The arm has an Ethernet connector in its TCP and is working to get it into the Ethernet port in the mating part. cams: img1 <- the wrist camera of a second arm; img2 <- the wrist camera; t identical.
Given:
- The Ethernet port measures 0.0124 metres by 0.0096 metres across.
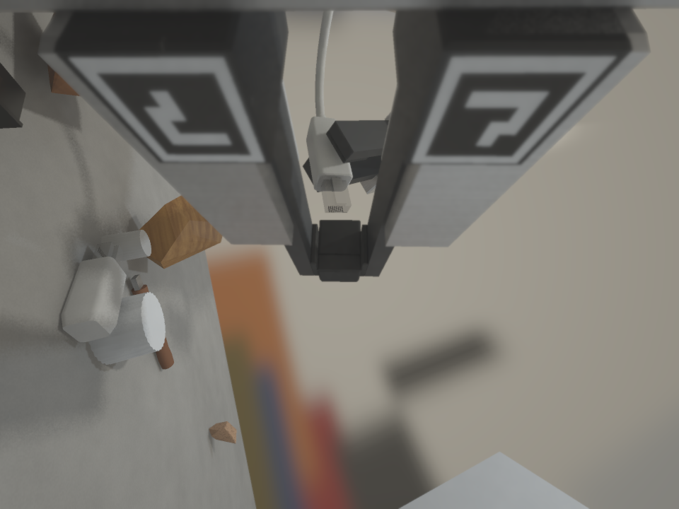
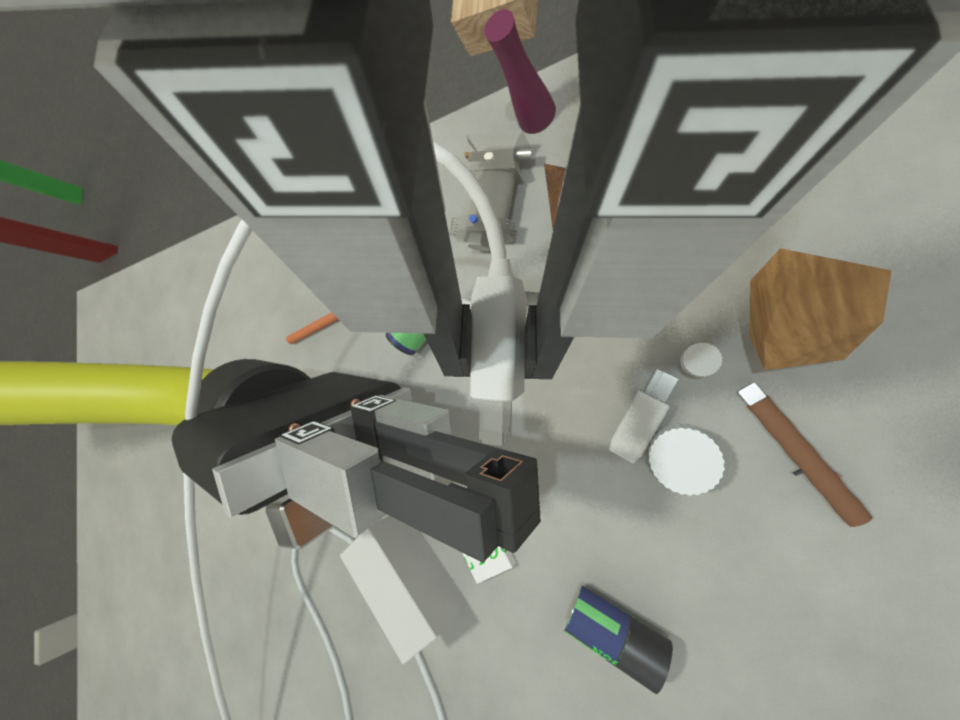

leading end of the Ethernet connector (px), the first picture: (338, 209)
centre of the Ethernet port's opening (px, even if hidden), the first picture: (339, 228)
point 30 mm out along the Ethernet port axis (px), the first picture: (340, 175)
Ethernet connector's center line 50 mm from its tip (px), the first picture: (322, 130)
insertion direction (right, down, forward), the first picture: [-0.02, 0.93, -0.36]
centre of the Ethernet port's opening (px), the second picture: (501, 467)
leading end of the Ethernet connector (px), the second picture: (497, 439)
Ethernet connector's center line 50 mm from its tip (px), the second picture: (500, 287)
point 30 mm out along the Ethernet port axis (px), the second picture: (494, 382)
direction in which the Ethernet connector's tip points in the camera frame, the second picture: [-0.01, 1.00, 0.09]
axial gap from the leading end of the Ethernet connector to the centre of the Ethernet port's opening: 9 mm
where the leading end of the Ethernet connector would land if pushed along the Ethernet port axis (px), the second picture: (499, 465)
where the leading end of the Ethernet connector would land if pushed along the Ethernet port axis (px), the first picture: (338, 227)

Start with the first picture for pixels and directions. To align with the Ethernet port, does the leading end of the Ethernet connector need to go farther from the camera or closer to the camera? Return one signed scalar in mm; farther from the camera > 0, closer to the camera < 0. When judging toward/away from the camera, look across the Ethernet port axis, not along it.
2

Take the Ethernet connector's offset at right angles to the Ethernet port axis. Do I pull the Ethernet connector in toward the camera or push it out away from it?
Push it out away from the camera, 2 mm.

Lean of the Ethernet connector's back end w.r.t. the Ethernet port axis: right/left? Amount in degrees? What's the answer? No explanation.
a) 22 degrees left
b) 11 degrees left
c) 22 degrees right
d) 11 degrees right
b

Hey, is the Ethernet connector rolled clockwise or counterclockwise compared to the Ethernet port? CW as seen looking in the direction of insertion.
counterclockwise

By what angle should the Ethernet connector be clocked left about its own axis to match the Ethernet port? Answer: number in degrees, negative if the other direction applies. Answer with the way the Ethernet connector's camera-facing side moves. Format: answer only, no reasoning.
17

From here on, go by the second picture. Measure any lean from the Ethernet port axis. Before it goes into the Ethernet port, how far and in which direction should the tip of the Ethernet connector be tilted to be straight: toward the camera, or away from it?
9° away from the camera
